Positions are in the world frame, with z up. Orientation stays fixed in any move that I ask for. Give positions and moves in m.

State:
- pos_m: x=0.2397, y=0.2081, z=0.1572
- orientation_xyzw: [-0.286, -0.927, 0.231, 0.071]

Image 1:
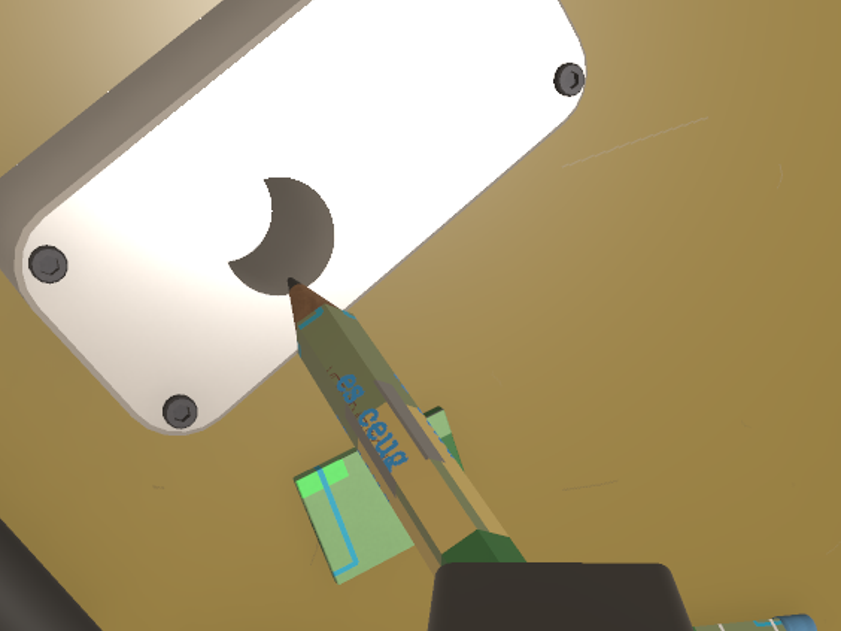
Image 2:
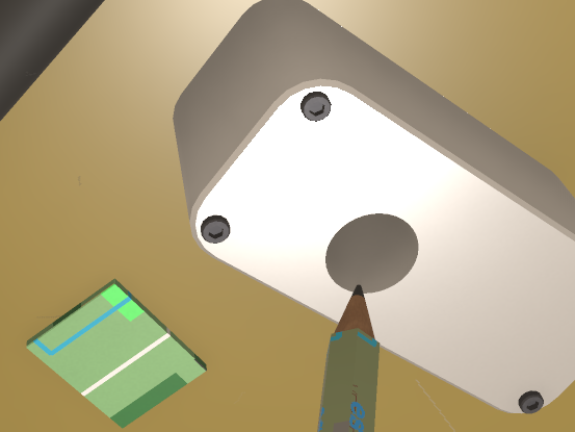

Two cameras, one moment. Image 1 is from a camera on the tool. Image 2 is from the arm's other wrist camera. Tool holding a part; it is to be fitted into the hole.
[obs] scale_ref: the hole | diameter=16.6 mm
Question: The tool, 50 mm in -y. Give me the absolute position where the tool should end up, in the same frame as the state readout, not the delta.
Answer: x=0.2397, y=0.1581, z=0.1572

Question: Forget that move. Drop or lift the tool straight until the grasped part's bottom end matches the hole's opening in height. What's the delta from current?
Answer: x=0.0000, y=0.0000, z=-0.0093

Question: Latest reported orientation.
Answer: [-0.286, -0.927, 0.231, 0.071]
